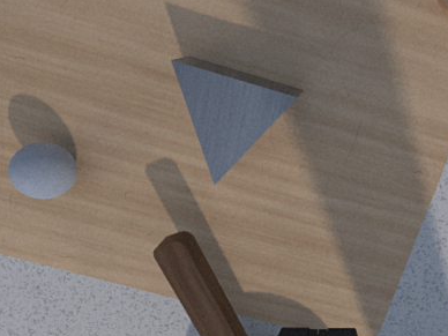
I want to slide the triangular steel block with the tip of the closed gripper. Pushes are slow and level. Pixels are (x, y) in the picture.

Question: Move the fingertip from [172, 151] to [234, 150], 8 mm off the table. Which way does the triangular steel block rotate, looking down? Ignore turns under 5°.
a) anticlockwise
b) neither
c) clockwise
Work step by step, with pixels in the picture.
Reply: In the picture, it goes mostly right.
The center of mass is at [234, 111].
The push's line passes below the center of mass.
Pushing right, below the center of mass, turns it counterclockwise.
Answer: a
